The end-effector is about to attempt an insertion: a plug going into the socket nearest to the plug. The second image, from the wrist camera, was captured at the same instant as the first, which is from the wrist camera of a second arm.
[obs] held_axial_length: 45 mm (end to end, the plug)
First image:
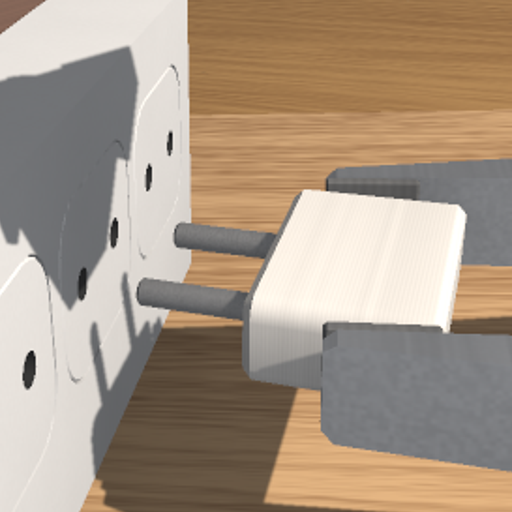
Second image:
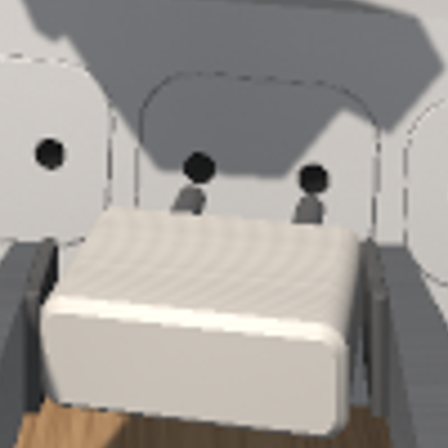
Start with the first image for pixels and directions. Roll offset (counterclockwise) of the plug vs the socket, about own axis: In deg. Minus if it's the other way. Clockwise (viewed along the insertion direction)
+3
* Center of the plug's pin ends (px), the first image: (158, 261)
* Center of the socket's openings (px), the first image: (99, 257)
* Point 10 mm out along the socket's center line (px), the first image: (158, 262)
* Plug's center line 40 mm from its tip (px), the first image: (416, 296)
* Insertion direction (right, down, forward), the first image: [-0.95, -0.07, 0.29]
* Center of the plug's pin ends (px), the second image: (251, 201)
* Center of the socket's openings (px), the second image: (256, 173)
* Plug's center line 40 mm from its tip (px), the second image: (196, 348)
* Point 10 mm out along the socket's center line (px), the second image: (251, 201)
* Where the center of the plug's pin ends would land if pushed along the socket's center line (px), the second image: (256, 173)
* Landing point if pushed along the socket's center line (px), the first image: (99, 257)
